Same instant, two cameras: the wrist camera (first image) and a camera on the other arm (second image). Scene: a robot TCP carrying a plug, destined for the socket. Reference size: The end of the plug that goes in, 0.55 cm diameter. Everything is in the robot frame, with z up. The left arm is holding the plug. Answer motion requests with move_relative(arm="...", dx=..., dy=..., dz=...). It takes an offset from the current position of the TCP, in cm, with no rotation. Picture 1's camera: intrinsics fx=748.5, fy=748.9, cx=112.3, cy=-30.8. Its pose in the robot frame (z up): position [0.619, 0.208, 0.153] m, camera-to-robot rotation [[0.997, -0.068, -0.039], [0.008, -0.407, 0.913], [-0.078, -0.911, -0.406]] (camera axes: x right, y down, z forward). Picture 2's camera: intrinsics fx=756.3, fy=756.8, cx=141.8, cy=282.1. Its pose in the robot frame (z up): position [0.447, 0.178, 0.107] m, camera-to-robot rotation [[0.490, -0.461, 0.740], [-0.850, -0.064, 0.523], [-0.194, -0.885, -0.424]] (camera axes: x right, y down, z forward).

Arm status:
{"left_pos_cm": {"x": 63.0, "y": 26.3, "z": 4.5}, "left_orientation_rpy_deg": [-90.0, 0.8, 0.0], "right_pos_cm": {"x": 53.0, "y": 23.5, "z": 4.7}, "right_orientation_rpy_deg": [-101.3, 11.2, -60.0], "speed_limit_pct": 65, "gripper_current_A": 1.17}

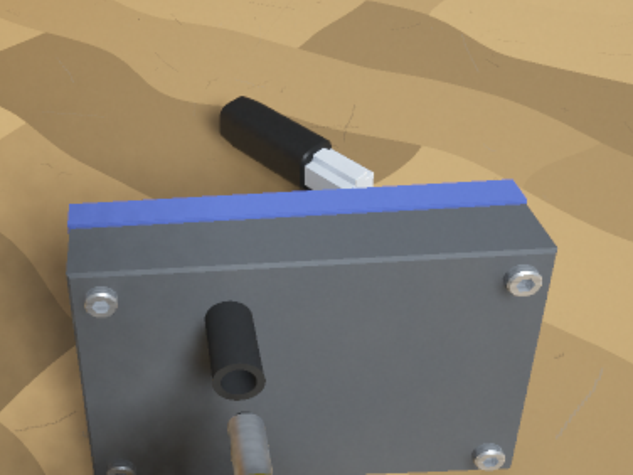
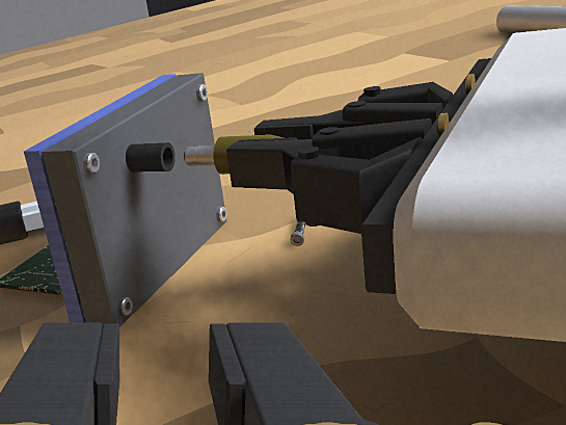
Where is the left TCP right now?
{"x": 63.0, "y": 26.3, "z": 4.5}
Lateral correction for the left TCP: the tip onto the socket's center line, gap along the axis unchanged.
move_relative(arm="left", dx=0.0, dy=0.0, dz=0.0)
